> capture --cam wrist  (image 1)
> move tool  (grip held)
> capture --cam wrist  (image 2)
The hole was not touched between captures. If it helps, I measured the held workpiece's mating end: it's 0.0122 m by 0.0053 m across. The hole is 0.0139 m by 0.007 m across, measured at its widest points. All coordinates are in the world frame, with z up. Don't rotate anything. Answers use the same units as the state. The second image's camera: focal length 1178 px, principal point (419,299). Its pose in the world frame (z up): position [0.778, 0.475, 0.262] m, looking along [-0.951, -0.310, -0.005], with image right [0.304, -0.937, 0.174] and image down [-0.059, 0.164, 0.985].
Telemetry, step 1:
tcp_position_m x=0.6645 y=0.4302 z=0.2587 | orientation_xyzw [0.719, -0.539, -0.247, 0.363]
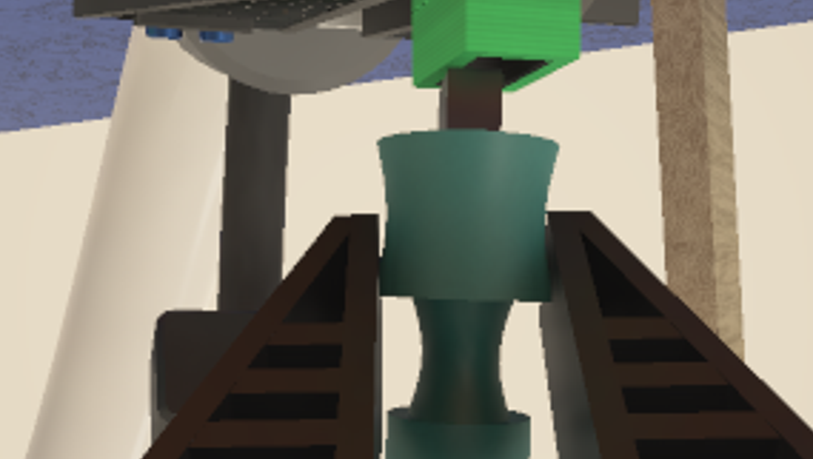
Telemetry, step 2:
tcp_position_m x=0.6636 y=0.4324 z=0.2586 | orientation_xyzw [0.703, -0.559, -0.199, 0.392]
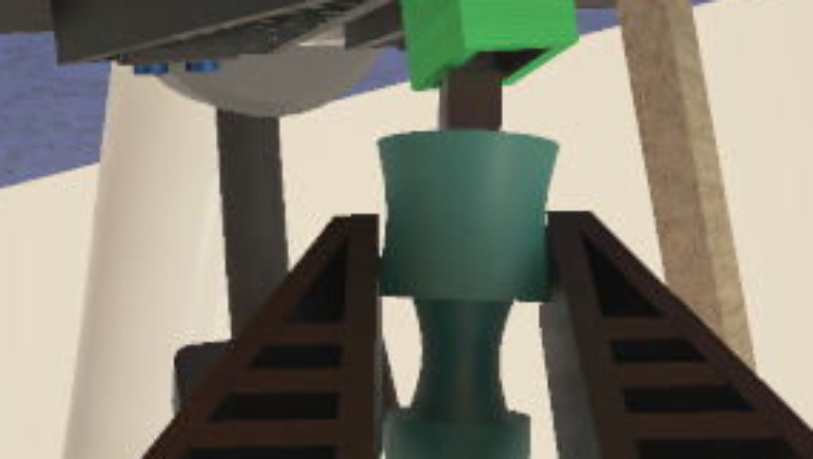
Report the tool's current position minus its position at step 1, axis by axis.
x=-0.0009 y=0.0022 z=-0.0001
